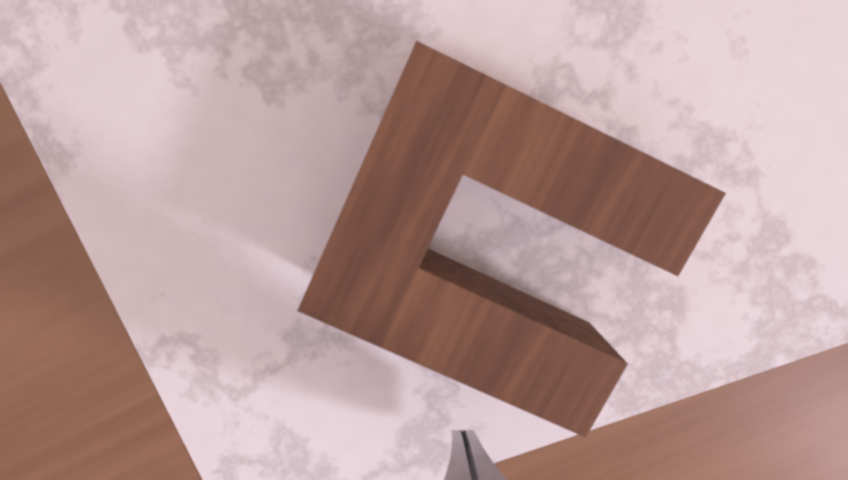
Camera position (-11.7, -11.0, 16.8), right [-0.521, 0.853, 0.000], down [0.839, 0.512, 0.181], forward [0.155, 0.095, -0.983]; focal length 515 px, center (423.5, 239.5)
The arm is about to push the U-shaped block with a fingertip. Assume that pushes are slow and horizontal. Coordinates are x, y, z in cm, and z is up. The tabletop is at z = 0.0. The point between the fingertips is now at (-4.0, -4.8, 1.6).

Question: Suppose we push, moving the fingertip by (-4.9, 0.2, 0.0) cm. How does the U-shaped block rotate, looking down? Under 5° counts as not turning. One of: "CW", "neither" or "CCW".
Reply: CCW

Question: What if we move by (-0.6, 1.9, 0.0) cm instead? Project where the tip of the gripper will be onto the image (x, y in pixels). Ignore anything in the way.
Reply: (519, 464)
